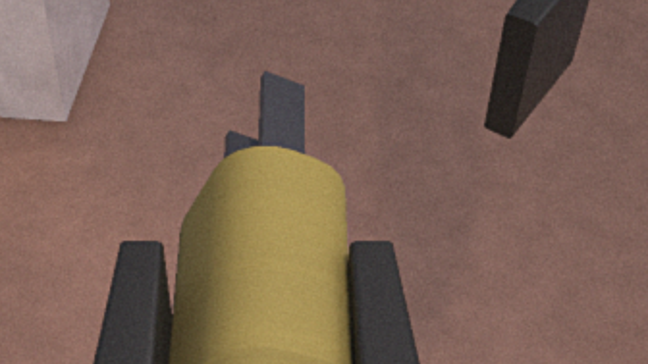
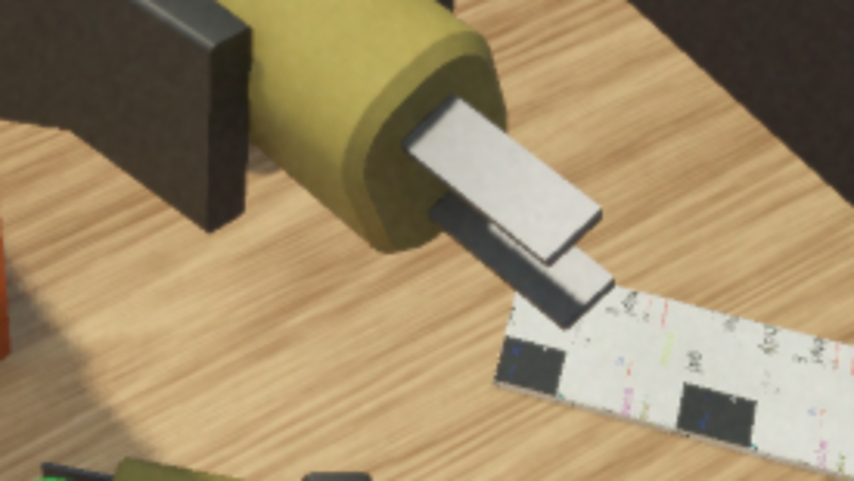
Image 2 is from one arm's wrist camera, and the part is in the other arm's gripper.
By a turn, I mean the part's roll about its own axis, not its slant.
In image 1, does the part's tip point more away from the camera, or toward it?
away
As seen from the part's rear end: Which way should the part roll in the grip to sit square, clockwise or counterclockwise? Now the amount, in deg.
counterclockwise, 25°
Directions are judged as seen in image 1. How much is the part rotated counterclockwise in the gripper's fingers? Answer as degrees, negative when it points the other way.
-25
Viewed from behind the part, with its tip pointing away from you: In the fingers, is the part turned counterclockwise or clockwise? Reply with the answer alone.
clockwise
